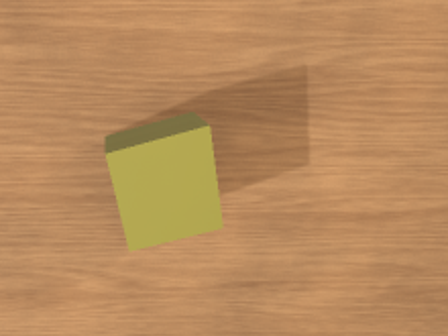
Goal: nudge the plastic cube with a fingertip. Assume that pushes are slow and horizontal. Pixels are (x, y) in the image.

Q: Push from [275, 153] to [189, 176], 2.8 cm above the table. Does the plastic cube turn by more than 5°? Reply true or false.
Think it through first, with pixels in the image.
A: In the image, it goes mostly left.
The center of mass is at [161, 180].
The push's line passes through the center of mass.
Pushing left, through the center of mass, slides it with almost no turn.
Answer: false
